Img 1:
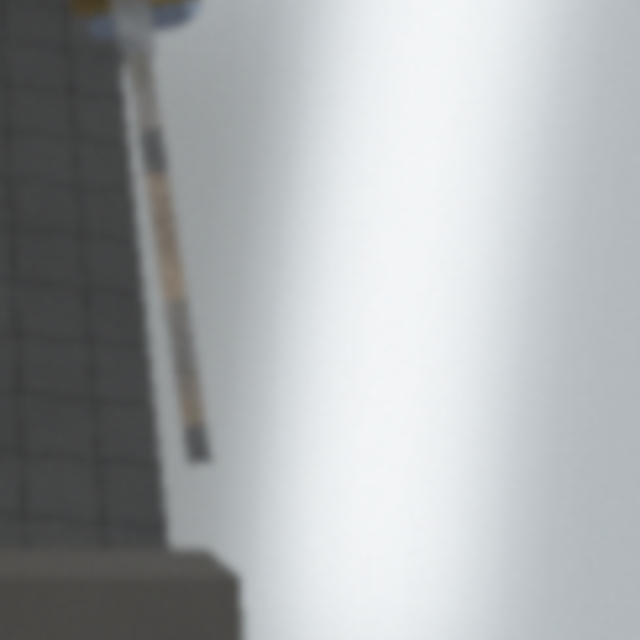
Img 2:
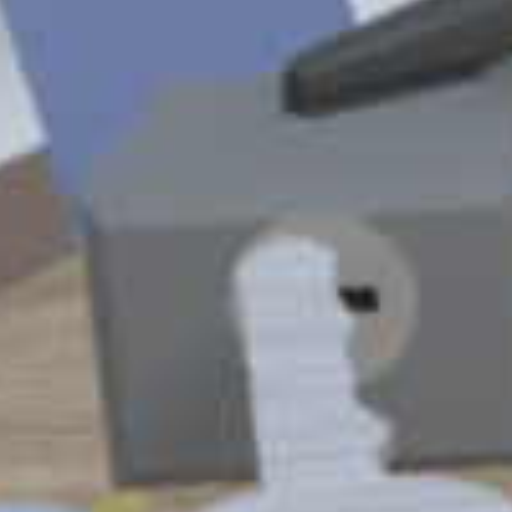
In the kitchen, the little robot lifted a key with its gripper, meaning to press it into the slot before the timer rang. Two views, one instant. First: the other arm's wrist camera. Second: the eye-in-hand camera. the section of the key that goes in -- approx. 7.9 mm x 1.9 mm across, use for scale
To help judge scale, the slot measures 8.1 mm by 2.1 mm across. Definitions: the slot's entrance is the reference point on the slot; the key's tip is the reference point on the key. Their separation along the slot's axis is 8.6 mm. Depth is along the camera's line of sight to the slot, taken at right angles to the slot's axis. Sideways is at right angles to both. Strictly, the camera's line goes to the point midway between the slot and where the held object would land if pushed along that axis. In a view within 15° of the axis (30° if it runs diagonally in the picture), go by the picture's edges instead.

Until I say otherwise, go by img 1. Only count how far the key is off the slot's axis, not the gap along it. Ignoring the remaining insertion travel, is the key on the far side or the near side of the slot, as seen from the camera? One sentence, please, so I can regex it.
It is on the far side.
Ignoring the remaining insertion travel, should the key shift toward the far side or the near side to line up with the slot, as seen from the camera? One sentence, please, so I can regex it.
It should shift toward the near side.
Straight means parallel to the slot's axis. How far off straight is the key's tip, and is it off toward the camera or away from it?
12°, away from the camera
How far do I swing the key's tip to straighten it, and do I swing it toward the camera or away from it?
12°, toward the camera
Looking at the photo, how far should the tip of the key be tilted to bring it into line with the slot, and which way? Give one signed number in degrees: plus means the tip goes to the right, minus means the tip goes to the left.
-8°
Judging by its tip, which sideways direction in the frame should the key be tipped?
Left
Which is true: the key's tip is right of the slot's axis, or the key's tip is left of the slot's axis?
right
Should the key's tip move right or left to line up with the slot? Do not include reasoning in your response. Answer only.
left
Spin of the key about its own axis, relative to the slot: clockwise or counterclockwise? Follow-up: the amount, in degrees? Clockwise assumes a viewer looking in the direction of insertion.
clockwise, 4 deg
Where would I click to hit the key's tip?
[199, 462]
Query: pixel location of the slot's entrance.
[110, 572]
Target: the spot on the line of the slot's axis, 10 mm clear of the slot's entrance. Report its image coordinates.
[110, 444]
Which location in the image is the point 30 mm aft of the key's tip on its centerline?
[143, 86]
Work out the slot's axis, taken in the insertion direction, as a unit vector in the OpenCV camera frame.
[0.00, 0.96, -0.27]
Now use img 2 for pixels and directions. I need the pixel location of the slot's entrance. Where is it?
[324, 301]
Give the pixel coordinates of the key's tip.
[292, 250]
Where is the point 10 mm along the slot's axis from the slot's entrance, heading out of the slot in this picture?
[304, 351]
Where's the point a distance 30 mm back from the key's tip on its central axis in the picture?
[333, 481]
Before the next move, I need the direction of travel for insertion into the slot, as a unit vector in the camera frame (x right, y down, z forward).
[-0.02, -0.23, 0.97]
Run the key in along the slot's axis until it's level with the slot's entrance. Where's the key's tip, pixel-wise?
[310, 212]
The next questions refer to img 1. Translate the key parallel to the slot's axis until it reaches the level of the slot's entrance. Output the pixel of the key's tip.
[201, 572]
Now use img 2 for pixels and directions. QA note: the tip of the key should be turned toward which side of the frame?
Right
